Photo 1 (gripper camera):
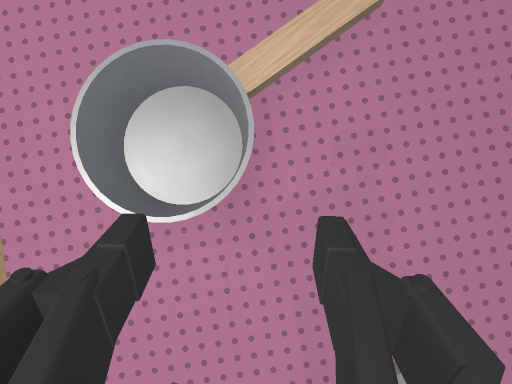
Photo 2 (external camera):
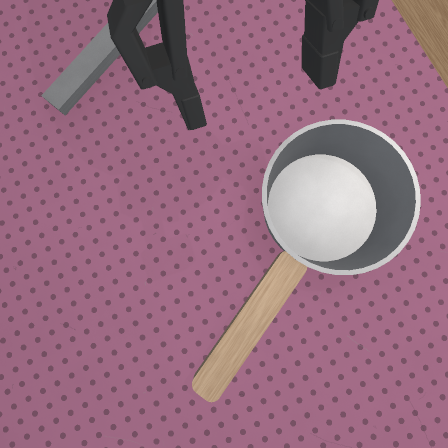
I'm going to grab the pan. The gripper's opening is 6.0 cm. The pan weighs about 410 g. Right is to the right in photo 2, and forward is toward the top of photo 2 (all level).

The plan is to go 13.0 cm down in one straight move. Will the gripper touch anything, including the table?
Yes.
